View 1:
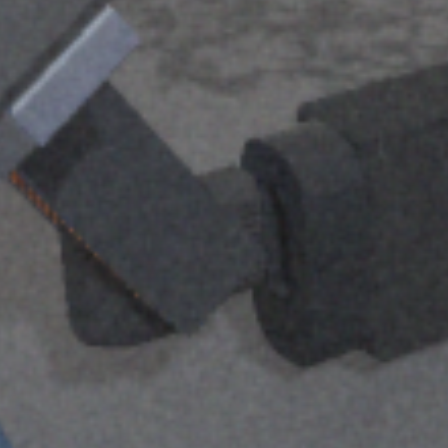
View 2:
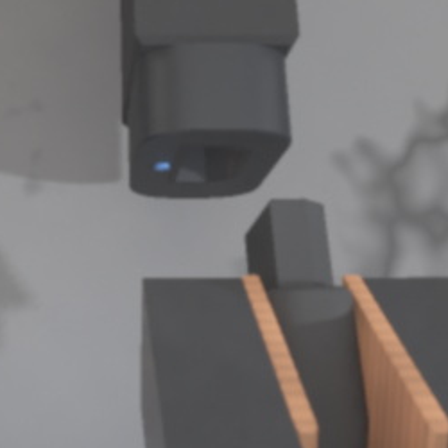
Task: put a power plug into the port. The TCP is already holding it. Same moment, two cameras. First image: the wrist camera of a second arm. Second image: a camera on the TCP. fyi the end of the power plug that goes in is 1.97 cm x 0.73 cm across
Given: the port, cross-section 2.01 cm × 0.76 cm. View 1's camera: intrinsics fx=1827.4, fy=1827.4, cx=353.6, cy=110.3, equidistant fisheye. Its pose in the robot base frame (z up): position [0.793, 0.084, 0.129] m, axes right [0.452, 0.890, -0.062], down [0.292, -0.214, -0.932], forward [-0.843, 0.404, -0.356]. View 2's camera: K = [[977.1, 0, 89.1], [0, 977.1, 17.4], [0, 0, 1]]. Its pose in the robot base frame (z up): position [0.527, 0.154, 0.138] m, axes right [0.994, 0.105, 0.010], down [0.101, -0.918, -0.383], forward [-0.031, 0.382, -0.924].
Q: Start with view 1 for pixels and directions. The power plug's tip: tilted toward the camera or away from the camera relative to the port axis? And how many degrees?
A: away, 2°

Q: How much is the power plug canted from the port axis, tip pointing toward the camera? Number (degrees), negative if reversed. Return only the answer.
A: -2

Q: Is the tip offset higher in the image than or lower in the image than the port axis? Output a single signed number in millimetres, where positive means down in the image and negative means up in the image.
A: -3.2

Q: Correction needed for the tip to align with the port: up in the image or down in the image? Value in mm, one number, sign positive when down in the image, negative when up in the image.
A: 3.2

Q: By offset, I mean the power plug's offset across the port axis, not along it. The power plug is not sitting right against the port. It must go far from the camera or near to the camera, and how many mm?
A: Far from the camera, by 11.0 mm.

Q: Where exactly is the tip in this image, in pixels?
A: [251, 229]

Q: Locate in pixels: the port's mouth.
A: [276, 242]

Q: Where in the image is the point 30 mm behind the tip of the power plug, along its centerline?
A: [81, 278]

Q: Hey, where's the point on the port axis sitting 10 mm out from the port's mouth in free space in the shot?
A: [223, 259]

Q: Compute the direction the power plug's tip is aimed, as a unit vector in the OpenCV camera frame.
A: [0.82, -0.22, 0.52]

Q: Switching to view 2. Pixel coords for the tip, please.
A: [283, 216]

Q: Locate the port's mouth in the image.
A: [208, 165]

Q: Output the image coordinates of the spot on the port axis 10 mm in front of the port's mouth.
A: [212, 237]

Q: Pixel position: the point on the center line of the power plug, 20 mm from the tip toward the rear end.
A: [301, 380]

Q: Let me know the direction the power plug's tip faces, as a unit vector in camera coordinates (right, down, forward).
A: [-0.03, -0.91, 0.41]

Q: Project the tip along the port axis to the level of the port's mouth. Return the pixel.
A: [278, 150]

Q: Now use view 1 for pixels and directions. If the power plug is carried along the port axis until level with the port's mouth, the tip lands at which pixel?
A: [299, 214]
